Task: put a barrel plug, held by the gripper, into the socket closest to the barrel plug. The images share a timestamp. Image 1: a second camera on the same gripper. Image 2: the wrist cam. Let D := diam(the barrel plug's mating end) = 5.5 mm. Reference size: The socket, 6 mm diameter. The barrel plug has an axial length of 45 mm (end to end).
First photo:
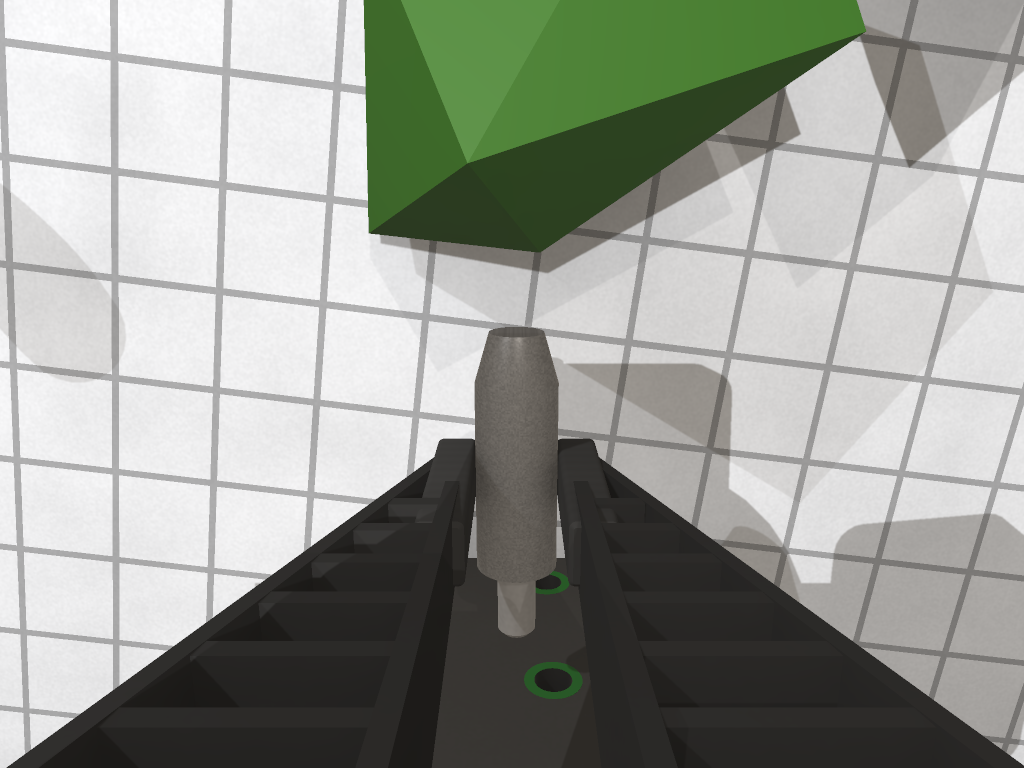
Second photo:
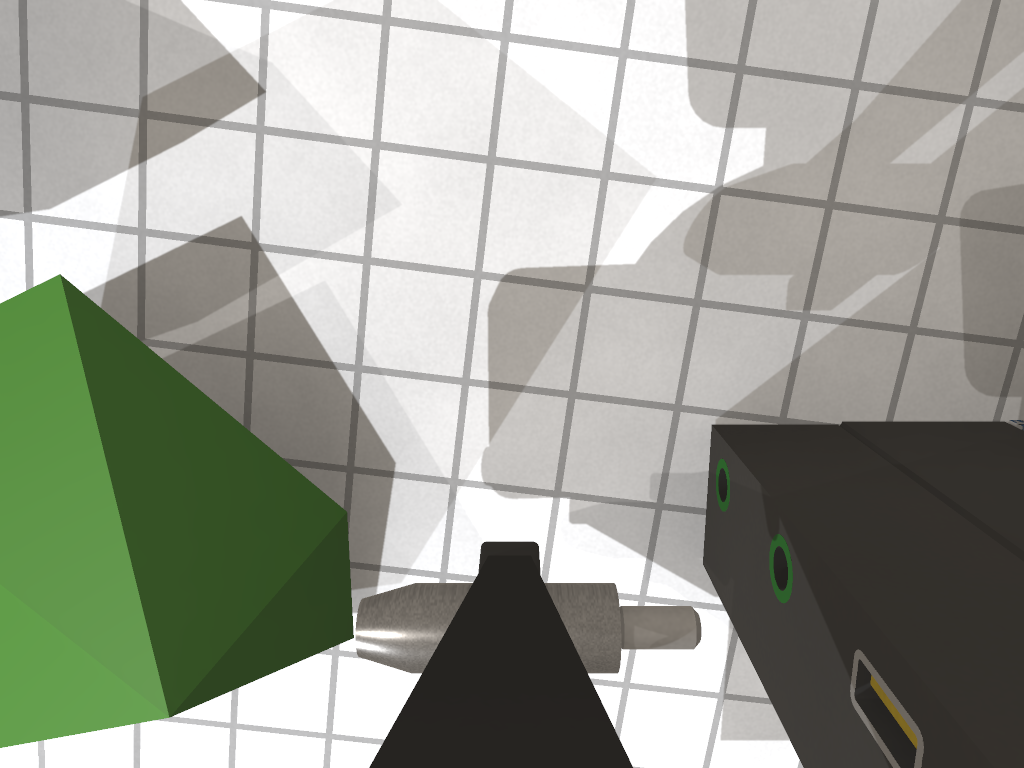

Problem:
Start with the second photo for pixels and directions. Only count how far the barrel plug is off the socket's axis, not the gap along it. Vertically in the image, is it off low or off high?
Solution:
Low
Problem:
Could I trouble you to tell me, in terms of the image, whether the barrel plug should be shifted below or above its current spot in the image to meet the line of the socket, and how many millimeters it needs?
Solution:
Above, 7.7 mm
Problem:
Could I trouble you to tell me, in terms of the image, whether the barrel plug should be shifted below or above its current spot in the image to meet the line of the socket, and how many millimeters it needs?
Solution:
Above, 7.7 mm
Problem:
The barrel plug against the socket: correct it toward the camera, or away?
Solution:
away
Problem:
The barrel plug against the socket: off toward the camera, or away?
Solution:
toward the camera
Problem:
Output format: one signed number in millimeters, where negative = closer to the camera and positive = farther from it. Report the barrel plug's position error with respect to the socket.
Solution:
-1.7
